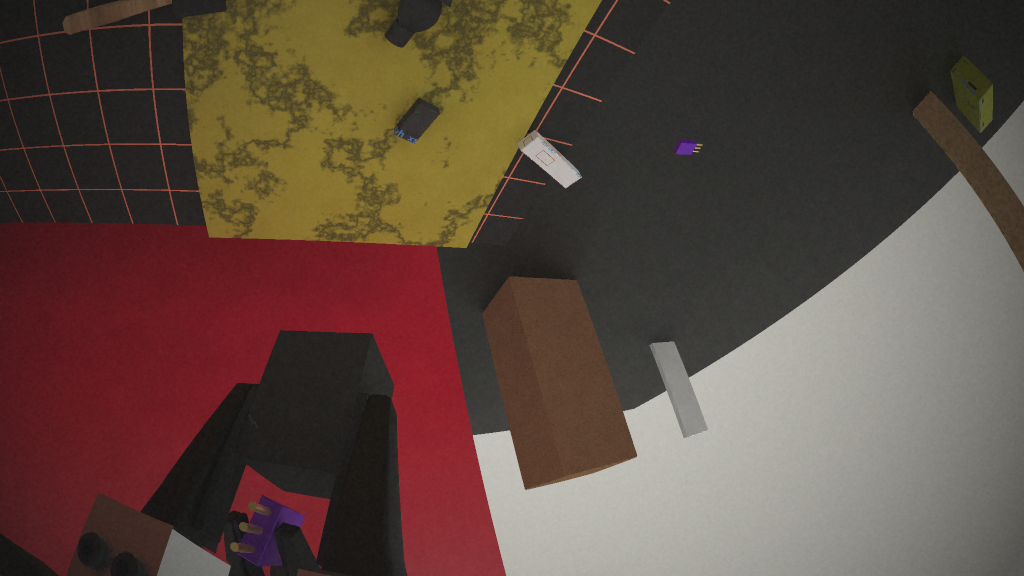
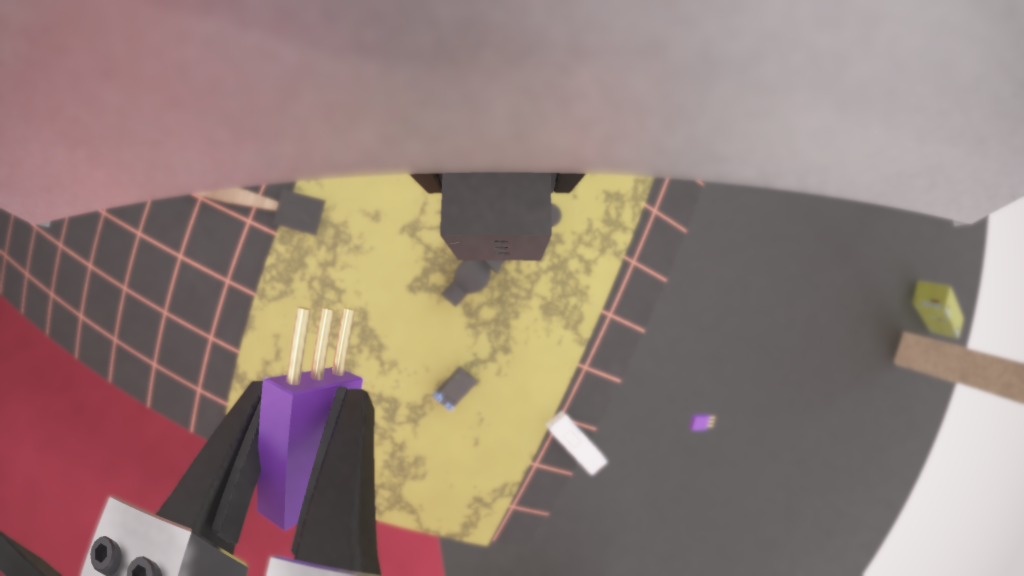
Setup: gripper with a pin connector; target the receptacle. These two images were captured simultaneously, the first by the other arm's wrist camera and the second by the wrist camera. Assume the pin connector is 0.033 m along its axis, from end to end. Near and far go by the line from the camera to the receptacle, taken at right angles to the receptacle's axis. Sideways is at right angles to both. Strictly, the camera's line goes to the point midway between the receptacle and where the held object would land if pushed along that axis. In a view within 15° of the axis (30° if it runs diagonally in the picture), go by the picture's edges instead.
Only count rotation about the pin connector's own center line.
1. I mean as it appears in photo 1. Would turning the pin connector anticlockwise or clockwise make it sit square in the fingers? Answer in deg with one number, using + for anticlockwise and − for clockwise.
15.9
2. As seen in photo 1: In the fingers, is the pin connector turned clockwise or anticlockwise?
clockwise
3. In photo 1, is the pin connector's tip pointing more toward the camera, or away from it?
toward
